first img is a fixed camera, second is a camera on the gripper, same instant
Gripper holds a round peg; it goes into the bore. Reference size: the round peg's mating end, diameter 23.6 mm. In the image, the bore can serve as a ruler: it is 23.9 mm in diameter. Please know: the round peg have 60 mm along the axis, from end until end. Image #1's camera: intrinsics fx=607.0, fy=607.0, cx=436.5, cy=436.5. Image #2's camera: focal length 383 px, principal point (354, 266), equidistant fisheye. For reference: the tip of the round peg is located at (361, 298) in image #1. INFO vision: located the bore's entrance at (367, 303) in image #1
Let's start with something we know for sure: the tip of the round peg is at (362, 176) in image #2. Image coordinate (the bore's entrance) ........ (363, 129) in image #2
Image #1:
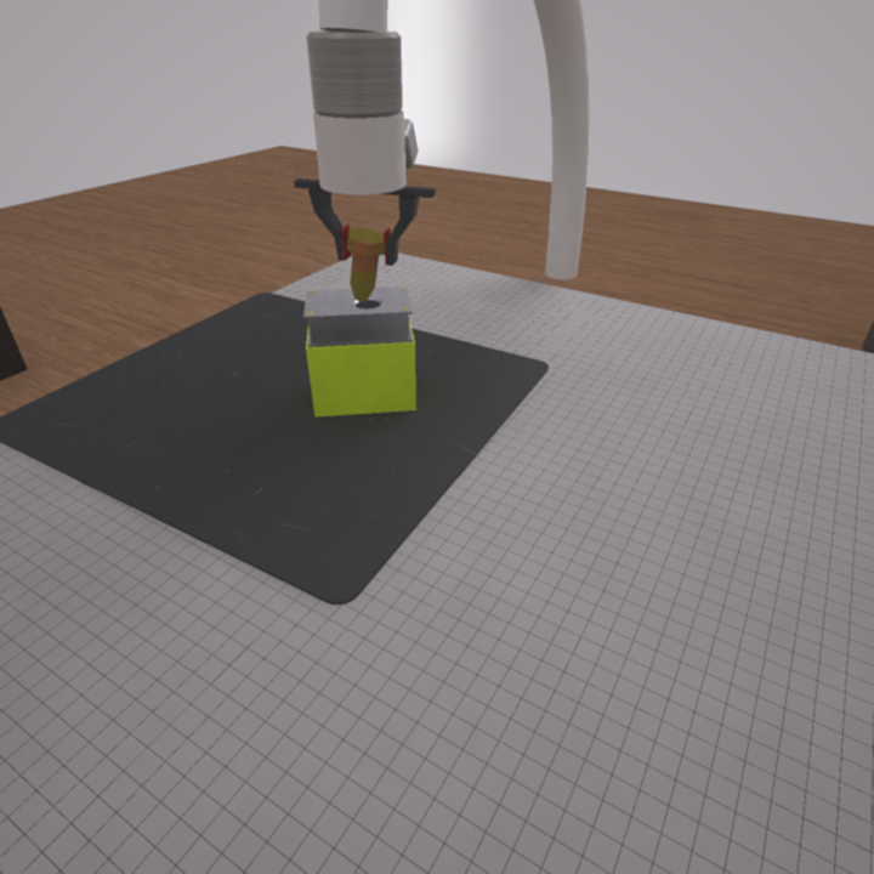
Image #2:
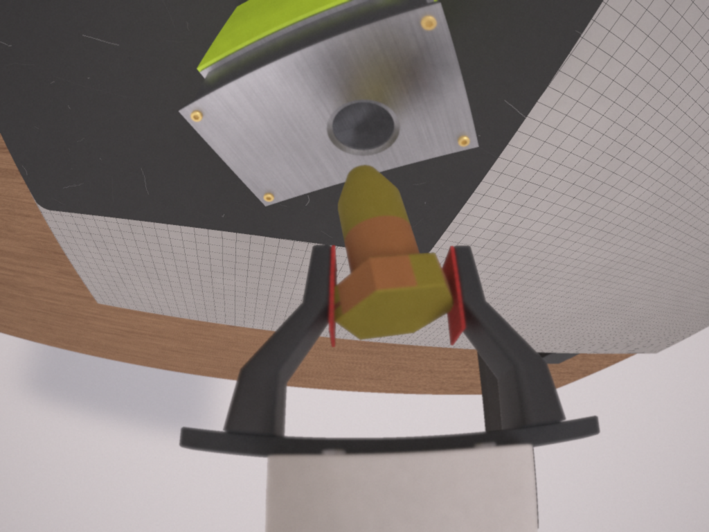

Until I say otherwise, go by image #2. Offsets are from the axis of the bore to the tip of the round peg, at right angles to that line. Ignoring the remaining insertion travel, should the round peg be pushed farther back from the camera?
No.
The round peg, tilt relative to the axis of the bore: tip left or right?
Left
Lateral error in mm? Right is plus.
-0.8 mm
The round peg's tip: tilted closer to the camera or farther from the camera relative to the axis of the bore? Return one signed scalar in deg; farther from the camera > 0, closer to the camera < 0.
0
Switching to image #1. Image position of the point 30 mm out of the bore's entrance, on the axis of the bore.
(365, 273)
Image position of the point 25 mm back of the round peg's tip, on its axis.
(363, 273)
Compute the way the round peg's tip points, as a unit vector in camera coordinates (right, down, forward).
[-0.18, 0.78, 0.59]
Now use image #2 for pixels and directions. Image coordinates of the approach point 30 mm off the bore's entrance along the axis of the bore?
(364, 186)
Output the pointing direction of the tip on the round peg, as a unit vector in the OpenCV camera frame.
[-0.17, -0.84, 0.52]
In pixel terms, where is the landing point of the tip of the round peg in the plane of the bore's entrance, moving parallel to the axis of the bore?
(361, 158)
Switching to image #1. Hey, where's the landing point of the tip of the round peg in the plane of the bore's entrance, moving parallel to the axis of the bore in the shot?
(361, 309)
